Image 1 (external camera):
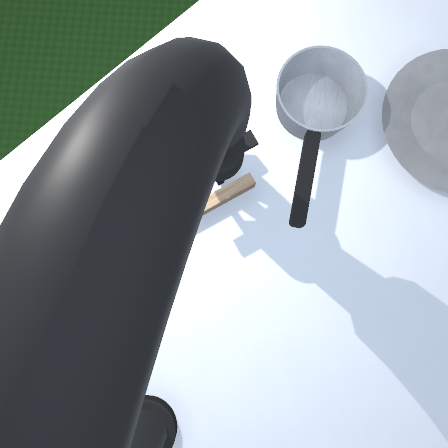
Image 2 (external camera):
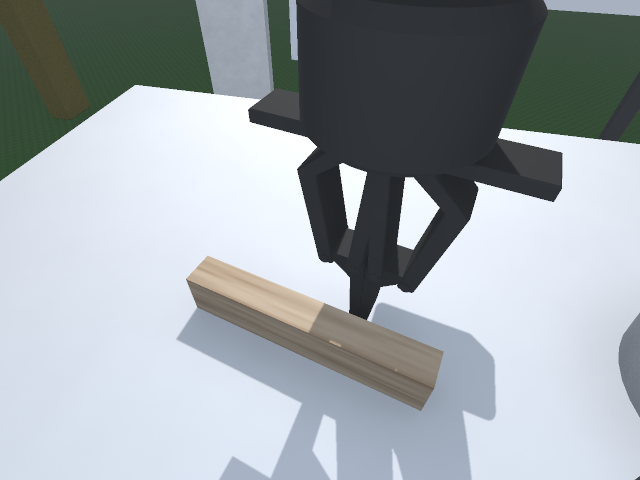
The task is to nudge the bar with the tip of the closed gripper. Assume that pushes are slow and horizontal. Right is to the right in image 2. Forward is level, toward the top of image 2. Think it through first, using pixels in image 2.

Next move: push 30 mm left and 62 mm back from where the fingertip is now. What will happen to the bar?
Center of mass: (305, 326)
Path: (363, 305) to (308, 421)
Looking along the push, its line passes 24 mm left of the center of mass.
Pushing on the left turns it clockwise.
Answer: It slides, and turns clockwise by about 45° (seen from above).
